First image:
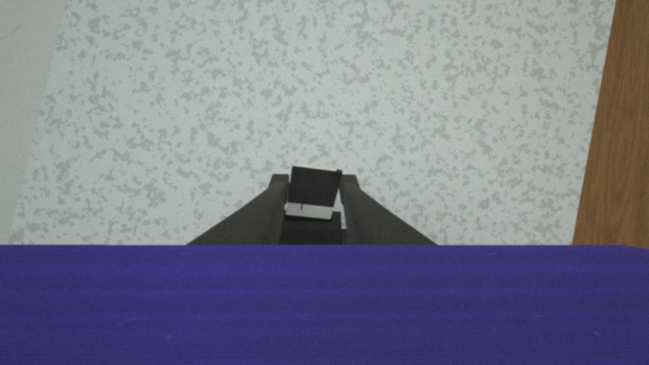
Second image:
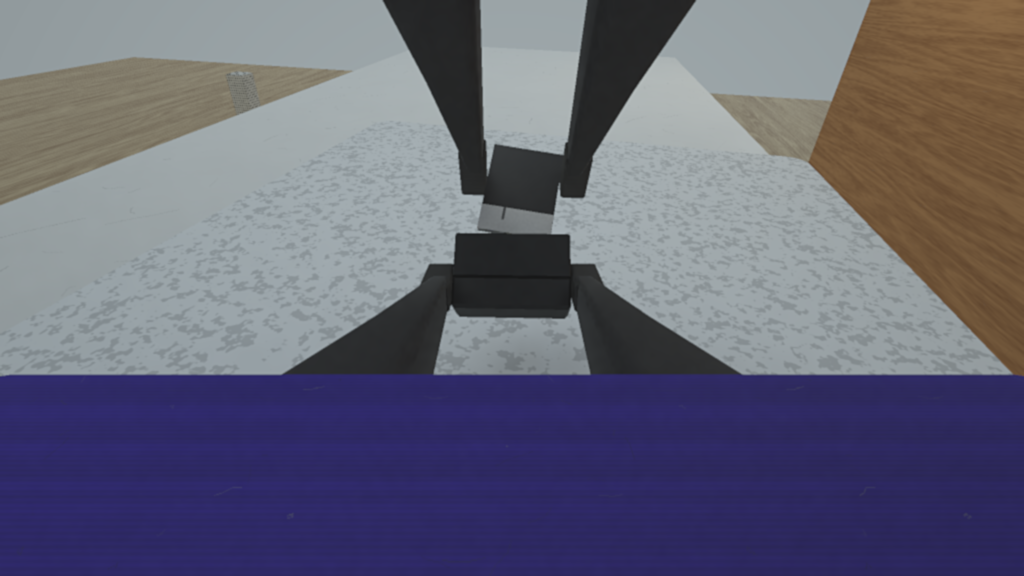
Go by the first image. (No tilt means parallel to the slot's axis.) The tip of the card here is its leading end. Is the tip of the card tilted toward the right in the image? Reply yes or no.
no
